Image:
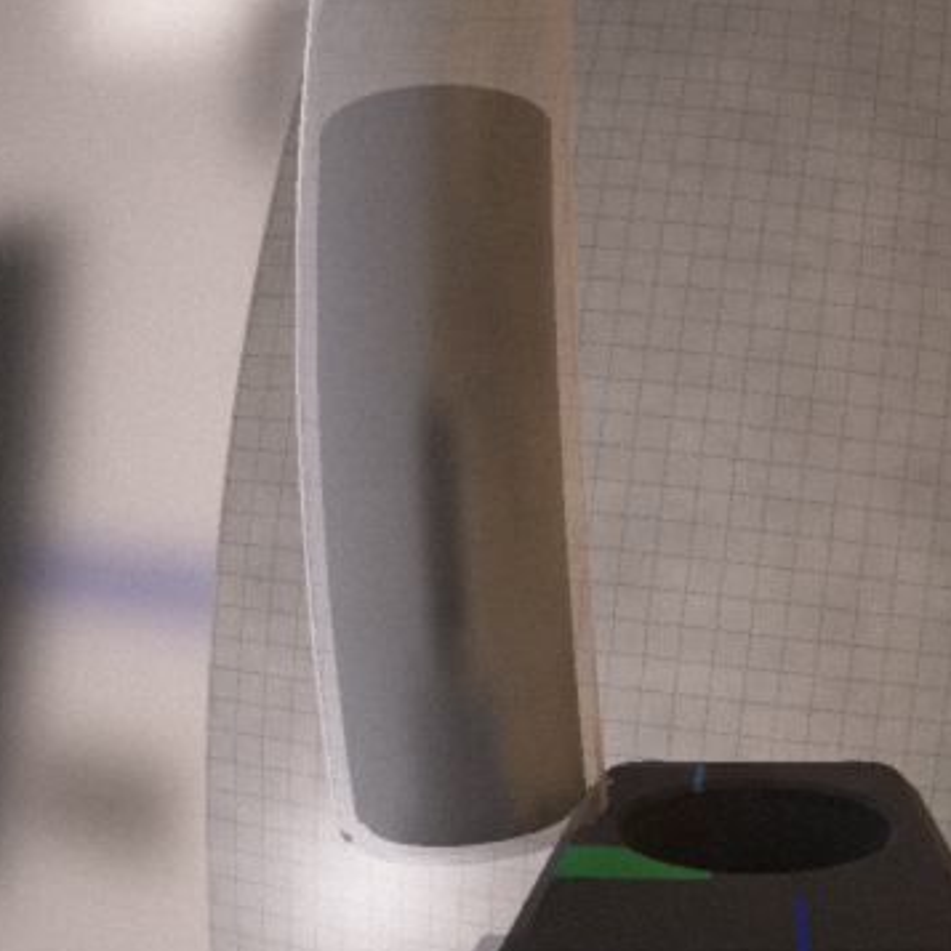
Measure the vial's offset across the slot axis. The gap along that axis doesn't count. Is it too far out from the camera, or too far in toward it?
Too far in toward the camera, 2.7 mm.
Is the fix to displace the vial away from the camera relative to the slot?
Yes
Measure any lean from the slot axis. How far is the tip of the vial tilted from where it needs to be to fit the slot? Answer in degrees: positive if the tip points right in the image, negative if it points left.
+3°
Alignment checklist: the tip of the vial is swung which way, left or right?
right
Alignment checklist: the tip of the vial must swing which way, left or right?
left
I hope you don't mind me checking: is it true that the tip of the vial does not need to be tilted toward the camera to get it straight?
Yes
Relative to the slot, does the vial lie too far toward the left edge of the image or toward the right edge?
It lies too far toward the left edge.
